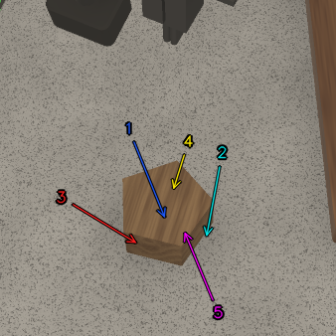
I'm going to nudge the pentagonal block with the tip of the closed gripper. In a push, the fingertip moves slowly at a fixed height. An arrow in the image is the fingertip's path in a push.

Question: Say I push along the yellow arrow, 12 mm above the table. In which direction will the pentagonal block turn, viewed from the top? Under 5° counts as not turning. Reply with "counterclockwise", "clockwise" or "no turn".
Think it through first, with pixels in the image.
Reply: The push goes from [184, 154] to [173, 188].
In the image, it goes mostly down.
The center of mass is at [164, 214].
The push's line passes through the center of mass.
Pushing down, through the center of mass, slides it with almost no turn.
Answer: no turn
